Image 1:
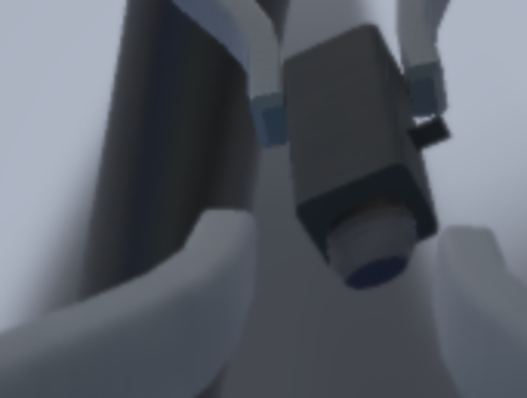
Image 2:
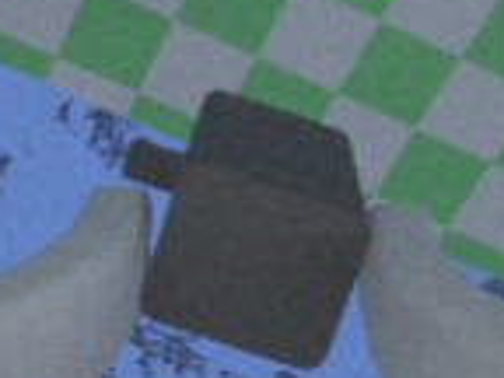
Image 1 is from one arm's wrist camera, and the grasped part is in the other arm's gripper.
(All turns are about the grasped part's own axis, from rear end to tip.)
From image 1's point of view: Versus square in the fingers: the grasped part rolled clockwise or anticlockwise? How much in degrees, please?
anticlockwise, 15 degrees
